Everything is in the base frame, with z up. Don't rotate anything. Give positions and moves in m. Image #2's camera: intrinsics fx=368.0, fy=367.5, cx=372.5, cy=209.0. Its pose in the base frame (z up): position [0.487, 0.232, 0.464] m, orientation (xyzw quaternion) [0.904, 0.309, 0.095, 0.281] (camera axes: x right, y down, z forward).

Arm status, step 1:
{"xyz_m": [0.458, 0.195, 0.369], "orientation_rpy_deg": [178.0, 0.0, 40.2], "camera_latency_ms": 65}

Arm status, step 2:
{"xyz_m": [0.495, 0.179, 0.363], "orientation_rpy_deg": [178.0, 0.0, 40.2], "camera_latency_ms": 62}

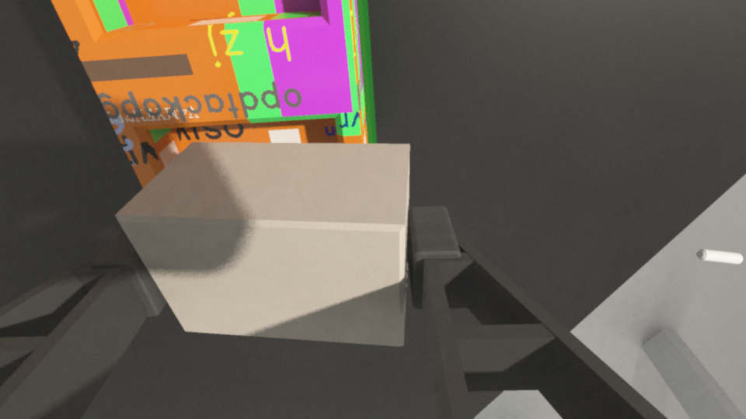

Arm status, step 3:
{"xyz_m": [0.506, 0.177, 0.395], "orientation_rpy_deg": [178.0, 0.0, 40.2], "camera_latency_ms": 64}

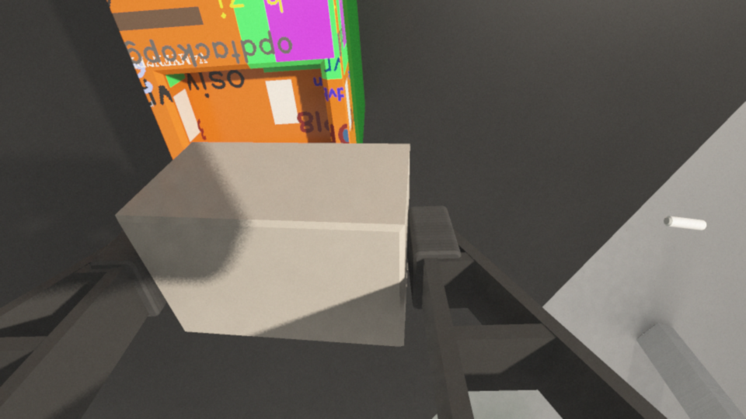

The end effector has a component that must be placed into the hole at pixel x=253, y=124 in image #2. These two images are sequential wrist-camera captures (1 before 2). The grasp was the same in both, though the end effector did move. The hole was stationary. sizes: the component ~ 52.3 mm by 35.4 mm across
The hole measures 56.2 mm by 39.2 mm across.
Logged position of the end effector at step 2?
[0.495, 0.179, 0.363]
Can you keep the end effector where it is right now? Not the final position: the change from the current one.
[0.000, 0.000, 0.000]
